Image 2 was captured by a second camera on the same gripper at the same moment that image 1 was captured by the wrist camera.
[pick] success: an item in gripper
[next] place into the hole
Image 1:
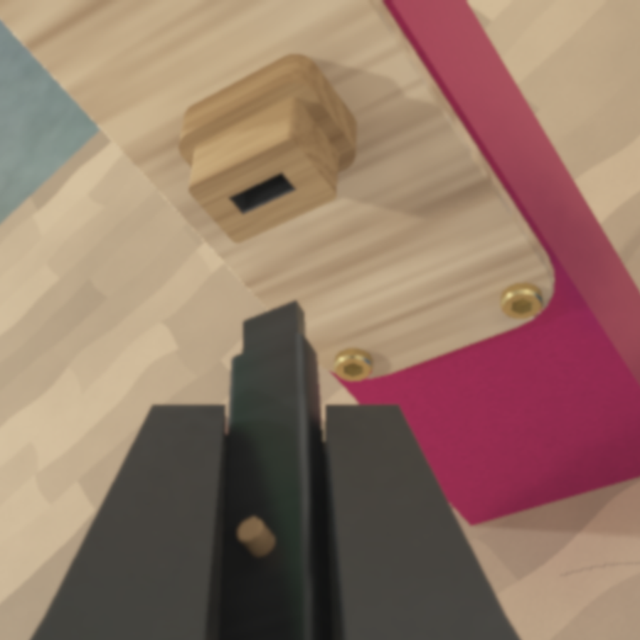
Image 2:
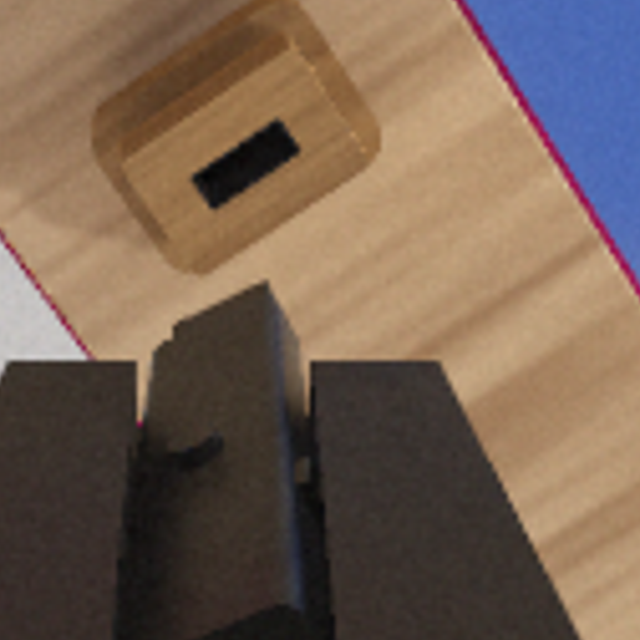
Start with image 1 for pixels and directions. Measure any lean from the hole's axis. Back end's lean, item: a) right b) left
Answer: a
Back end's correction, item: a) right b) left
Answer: b
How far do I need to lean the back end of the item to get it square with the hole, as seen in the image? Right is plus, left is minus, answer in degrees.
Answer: -4°
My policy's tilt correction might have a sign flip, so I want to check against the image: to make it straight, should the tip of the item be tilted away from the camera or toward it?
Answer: The tip should be tilted toward the camera.
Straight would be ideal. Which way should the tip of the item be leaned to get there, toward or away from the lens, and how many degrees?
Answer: Toward the lens, 5°
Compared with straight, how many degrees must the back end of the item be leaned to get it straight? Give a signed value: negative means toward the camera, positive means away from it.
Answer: +5°
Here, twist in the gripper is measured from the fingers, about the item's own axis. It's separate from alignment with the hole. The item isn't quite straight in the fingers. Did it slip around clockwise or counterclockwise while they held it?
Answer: It slipped around counterclockwise, 27 degrees.
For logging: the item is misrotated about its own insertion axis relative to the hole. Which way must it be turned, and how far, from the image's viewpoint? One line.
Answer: counterclockwise 6 degrees
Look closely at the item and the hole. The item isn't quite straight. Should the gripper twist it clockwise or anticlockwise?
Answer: anticlockwise
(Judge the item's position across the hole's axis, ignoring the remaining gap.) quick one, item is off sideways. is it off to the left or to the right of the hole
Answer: to the right
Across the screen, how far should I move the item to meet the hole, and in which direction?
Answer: 2.7 mm to the left
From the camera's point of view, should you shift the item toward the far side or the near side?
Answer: The far side
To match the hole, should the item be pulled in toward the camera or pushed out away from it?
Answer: Pushed out
